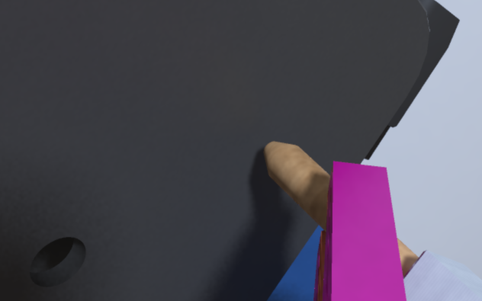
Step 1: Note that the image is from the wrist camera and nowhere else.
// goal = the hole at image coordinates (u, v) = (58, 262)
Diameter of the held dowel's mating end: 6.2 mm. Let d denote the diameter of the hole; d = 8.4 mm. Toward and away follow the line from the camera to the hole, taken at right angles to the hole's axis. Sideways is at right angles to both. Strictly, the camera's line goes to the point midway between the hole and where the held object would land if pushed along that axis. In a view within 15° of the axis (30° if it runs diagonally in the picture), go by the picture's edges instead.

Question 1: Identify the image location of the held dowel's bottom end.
[270, 148]

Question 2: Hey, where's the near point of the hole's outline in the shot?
[40, 249]

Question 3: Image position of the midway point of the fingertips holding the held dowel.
[350, 215]

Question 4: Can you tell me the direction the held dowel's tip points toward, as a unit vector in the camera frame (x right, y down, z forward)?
[-0.59, -0.57, 0.57]

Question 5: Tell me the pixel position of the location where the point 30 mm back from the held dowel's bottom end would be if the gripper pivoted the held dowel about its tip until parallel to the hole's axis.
[410, 264]

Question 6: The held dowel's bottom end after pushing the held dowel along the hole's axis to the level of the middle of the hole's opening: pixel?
[259, 139]

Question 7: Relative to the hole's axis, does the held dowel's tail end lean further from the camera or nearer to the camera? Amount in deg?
Nearer, 0.8 deg

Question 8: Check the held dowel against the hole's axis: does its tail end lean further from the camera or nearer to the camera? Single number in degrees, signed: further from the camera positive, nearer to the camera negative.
-0.8

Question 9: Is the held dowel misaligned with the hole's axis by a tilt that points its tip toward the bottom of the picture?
No

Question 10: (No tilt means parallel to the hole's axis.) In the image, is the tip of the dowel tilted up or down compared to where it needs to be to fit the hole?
up

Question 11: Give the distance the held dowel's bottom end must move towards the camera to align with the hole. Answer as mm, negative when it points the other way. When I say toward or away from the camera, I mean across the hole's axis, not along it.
11.9

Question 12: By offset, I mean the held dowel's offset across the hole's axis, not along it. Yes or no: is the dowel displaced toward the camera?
No

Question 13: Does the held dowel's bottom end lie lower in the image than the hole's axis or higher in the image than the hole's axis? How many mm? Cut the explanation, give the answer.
Higher, 32.8 mm

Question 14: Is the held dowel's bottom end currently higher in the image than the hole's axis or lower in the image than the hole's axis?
Higher
